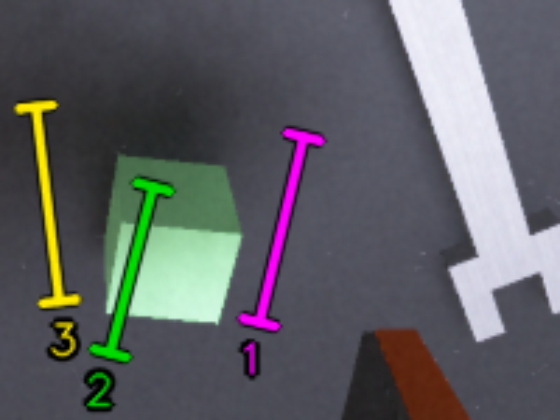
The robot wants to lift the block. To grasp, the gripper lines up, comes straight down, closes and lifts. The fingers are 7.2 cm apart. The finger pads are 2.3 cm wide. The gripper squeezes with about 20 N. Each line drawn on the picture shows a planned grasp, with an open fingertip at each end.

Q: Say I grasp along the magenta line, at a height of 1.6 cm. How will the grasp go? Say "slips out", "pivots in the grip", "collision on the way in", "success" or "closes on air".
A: closes on air
